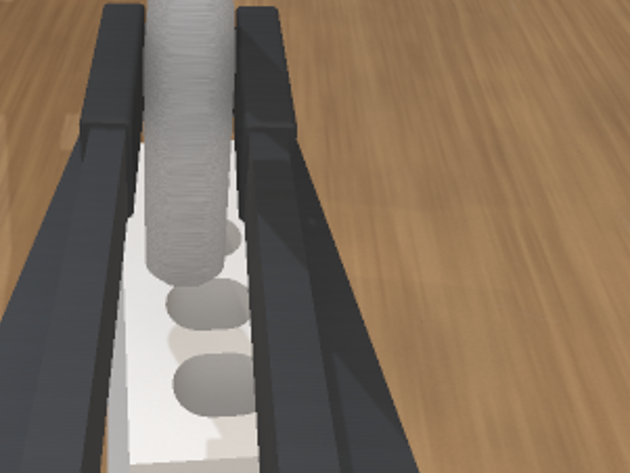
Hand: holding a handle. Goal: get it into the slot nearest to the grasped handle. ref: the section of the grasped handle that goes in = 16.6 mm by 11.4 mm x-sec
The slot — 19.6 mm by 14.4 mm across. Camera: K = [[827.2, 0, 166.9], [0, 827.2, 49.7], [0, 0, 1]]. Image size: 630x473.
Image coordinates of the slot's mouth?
[210, 303]
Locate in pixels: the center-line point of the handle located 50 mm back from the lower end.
[189, 78]
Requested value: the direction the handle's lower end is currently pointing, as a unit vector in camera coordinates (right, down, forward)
[-0.01, 0.85, 0.52]
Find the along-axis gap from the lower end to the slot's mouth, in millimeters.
9.3 mm
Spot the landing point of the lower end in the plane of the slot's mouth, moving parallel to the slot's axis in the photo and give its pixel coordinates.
[183, 304]
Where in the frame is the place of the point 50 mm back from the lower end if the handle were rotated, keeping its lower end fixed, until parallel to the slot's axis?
[189, 78]
